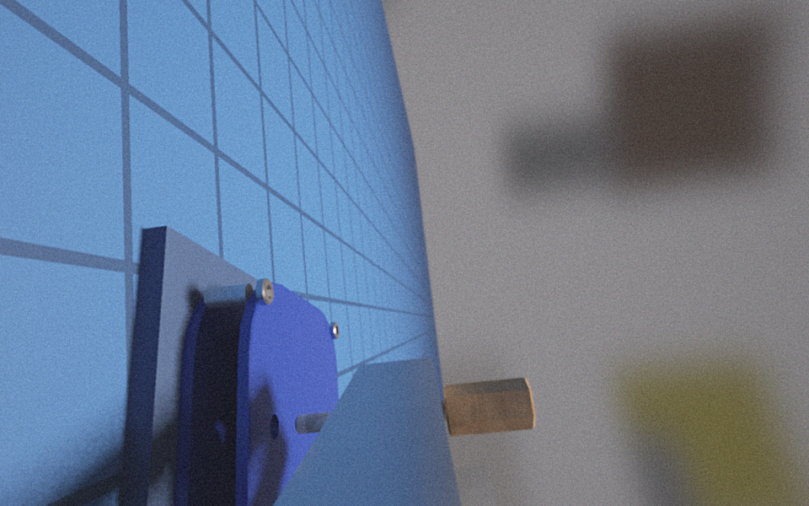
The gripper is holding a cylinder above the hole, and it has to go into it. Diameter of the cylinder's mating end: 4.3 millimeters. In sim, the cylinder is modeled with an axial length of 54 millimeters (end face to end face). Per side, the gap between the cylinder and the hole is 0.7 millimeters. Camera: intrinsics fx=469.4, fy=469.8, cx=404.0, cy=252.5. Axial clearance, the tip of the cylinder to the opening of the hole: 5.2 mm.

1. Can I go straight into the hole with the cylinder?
Yes. It's lined up and straight, so guide it straight in.
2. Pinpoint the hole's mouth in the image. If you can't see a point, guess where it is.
(274, 426)
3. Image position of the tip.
(297, 424)
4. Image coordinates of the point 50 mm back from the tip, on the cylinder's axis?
(512, 404)
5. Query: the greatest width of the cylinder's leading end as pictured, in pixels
13 px
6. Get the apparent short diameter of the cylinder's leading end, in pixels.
4 px
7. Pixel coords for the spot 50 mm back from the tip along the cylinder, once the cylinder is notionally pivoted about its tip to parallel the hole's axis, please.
(512, 403)
